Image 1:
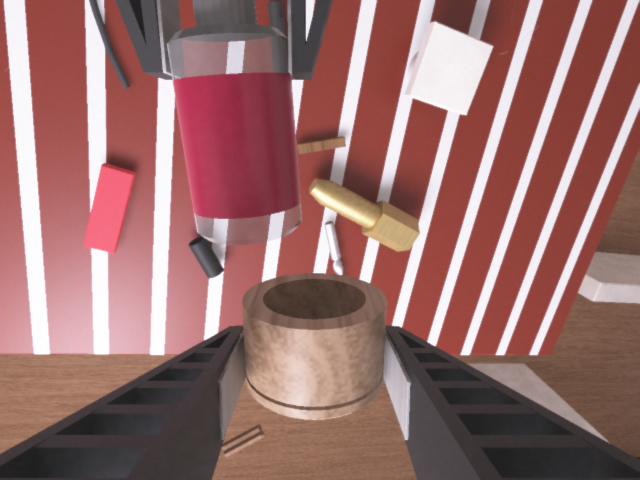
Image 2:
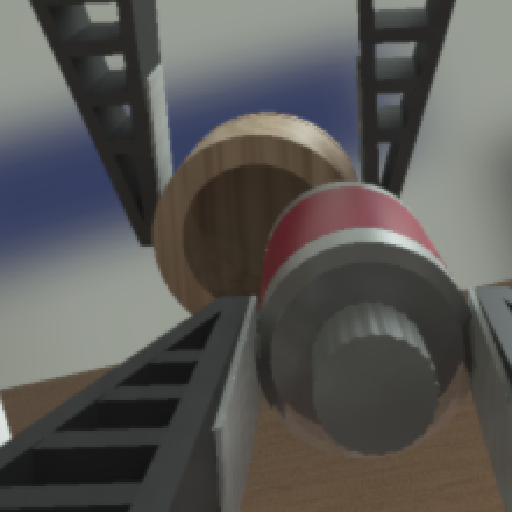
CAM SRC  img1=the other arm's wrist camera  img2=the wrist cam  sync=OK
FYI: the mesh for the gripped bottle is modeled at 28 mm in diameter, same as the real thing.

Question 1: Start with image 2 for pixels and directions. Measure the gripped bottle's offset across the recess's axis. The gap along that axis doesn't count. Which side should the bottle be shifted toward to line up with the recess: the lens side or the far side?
the far side

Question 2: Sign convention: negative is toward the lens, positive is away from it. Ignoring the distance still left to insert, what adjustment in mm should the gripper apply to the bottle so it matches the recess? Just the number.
5.3

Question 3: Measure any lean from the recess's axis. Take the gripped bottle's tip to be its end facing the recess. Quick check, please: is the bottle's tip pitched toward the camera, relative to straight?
No

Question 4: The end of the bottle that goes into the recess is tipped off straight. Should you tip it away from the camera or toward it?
toward

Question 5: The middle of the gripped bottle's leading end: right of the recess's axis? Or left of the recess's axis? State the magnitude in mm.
right, 16.4 mm
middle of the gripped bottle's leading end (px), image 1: (251, 230)
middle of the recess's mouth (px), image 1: (314, 296)
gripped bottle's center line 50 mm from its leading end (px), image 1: (226, 23)
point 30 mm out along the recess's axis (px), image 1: (314, 192)
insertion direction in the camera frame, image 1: [0.00, 0.96, 0.27]
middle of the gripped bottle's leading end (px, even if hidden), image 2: (345, 258)
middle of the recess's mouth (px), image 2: (258, 238)
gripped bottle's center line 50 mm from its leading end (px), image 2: (369, 362)
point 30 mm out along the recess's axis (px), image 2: (241, 292)
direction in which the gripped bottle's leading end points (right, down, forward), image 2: [-0.05, -0.09, 0.99]
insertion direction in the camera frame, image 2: [0.01, -0.16, 0.99]
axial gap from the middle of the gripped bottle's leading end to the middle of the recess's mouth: 20.0 mm
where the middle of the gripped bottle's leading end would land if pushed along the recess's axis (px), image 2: (346, 226)
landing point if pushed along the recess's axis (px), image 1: (253, 299)

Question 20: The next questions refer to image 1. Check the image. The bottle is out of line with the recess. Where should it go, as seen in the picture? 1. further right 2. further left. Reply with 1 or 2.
1

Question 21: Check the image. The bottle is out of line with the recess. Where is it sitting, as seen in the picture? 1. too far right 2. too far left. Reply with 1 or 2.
2
